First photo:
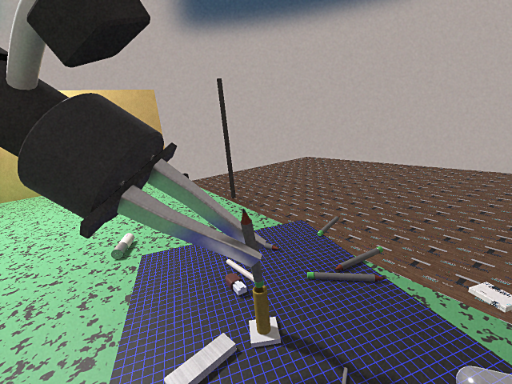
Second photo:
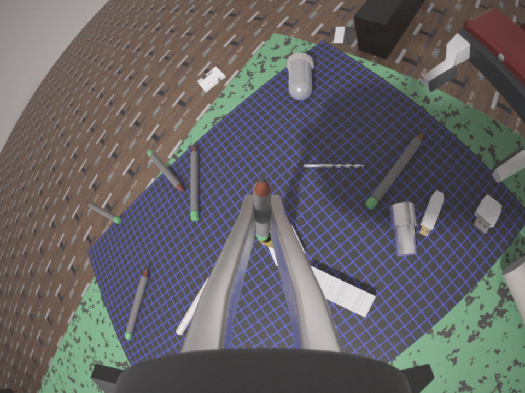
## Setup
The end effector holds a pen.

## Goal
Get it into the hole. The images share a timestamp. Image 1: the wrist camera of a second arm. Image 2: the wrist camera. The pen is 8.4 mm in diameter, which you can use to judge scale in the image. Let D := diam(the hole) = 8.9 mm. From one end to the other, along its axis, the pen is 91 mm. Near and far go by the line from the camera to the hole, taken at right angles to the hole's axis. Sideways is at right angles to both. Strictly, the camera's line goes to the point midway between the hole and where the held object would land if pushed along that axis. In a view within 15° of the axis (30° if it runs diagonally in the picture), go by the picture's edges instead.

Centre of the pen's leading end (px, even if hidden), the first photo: [259, 284]
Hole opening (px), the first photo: [259, 289]
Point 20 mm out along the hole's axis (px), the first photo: [257, 269]
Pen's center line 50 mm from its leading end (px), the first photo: [251, 247]
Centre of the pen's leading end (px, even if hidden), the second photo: [262, 235]
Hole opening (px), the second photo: [266, 235]
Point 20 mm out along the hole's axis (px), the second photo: [256, 230]
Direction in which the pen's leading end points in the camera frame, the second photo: [0.00, 0.39, 0.92]
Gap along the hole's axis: 3.8 mm
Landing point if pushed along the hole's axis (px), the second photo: [264, 236]
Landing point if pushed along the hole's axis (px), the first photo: [259, 287]
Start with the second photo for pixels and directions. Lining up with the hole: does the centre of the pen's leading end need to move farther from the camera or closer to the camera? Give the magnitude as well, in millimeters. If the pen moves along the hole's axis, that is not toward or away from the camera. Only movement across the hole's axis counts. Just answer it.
Closer, 1.2 mm
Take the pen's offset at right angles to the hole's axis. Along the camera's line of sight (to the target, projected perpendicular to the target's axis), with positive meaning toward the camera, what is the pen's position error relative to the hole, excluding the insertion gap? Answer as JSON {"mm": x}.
{"mm": -1.2}
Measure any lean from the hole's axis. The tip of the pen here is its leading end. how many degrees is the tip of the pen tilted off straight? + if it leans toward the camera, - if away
-16°
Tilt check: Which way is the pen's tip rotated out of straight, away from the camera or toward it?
The tip is rotated 16° away from the camera.
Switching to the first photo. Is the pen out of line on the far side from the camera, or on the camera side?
On the far side from the camera, 1.6 mm.
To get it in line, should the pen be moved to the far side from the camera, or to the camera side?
To the camera side, 1.6 mm.
